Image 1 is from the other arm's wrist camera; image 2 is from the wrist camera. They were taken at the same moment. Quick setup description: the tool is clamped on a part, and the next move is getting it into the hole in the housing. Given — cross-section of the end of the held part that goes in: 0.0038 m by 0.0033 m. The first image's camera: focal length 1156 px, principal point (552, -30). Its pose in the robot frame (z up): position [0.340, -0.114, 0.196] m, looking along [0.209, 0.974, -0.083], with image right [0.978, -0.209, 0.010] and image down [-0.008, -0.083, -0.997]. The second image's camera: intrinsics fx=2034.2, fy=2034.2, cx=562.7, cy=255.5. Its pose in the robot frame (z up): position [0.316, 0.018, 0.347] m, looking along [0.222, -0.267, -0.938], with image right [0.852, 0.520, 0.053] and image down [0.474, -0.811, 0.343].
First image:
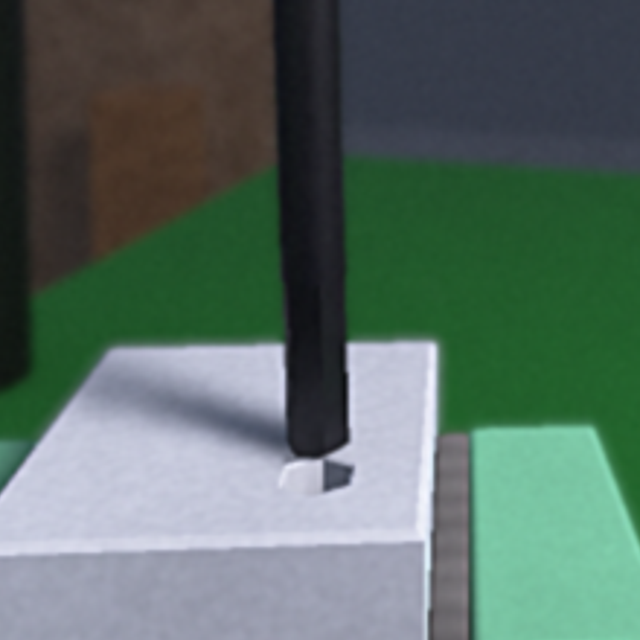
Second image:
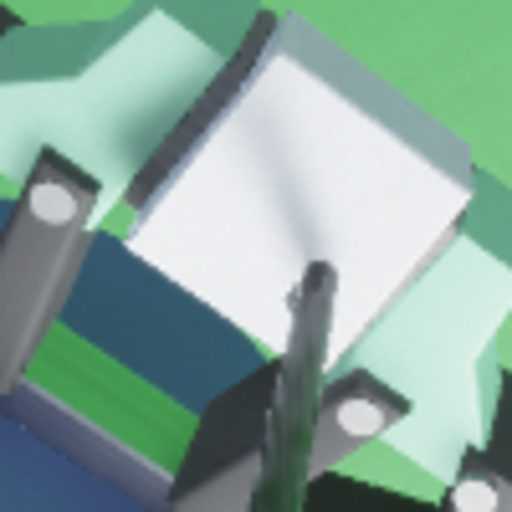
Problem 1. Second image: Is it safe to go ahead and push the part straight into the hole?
No. Twist the part 18 degrees clockwise, as seen from its back end. Shift the part 1.1 mm left and 2.9 mm farther from the camera. Then slide it straight in.
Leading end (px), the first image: (318, 445)
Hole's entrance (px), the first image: (317, 475)
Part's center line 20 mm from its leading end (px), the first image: (308, 102)
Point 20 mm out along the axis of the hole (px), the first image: (314, 118)
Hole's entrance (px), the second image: (304, 300)
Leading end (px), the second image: (320, 276)
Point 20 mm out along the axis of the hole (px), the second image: (289, 383)
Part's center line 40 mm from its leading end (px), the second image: (288, 443)
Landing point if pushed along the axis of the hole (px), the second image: (320, 275)
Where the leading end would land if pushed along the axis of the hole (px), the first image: (318, 448)
